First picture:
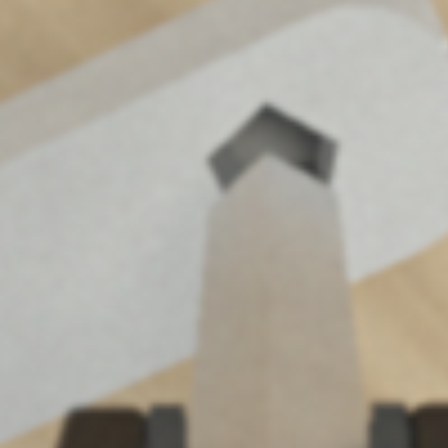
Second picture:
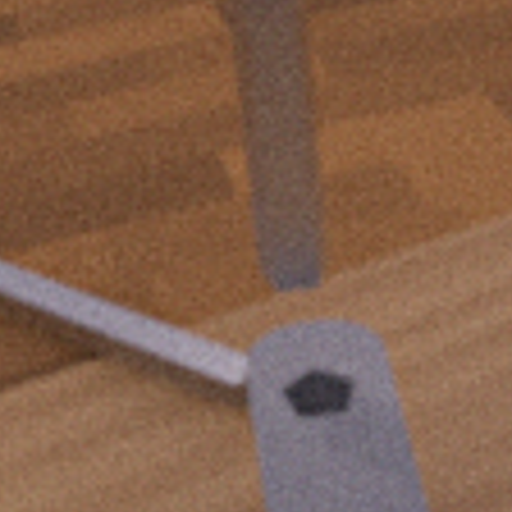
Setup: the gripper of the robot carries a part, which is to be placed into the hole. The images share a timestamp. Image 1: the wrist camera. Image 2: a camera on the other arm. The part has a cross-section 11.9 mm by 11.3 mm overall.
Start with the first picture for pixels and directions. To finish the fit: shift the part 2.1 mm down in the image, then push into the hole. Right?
Yes. It's already straight, so go ahead.
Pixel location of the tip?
[275, 220]
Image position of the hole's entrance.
[275, 172]
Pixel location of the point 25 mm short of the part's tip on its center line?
[277, 300]
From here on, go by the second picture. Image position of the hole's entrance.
[319, 393]
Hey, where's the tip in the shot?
[295, 273]
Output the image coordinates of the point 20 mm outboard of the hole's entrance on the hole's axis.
[310, 307]
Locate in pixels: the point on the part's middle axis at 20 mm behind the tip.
[285, 174]
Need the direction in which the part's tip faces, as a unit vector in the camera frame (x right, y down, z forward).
[0.03, 0.81, 0.59]
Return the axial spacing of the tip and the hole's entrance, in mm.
27.2 mm
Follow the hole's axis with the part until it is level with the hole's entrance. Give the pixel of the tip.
[308, 392]
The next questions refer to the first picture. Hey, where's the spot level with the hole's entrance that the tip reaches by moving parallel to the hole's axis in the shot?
[274, 152]
